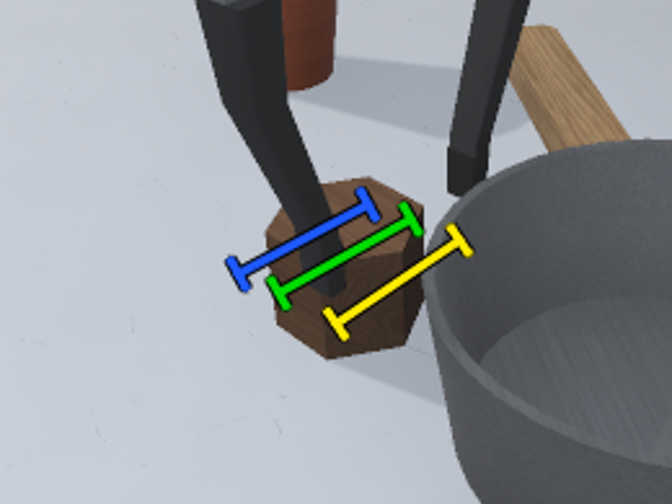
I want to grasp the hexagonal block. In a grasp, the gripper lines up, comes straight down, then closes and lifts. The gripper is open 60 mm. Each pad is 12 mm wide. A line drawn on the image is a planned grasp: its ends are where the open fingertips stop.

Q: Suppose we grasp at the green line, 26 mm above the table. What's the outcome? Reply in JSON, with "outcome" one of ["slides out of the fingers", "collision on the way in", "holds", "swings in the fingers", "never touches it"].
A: {"outcome": "holds"}
